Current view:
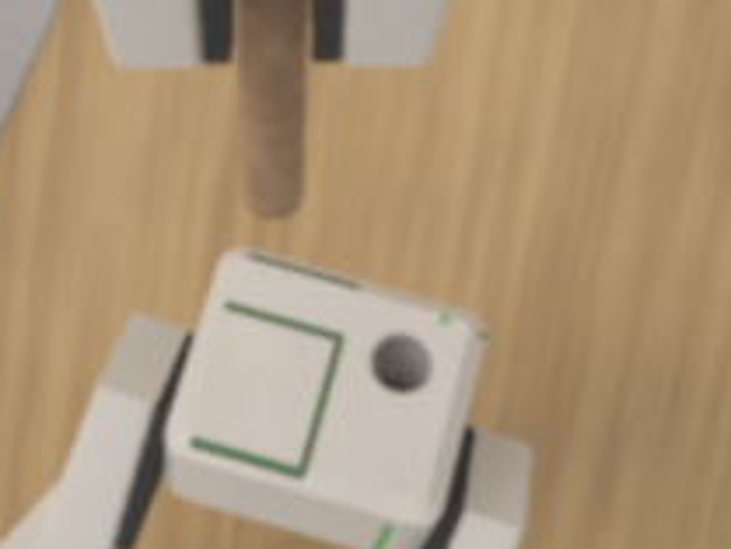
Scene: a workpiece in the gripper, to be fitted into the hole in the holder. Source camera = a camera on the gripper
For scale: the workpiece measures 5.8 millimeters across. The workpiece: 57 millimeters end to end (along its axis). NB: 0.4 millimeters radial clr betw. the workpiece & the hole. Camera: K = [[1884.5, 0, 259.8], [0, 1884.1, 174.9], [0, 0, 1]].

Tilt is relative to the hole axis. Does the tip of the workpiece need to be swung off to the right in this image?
No.

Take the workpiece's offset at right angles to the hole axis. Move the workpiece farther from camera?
No

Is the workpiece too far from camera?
Yes

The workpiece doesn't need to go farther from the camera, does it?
No, it doesn't.

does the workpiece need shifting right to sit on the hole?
yes

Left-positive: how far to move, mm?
-17 mm

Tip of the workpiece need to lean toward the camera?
No

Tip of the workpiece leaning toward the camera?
Yes
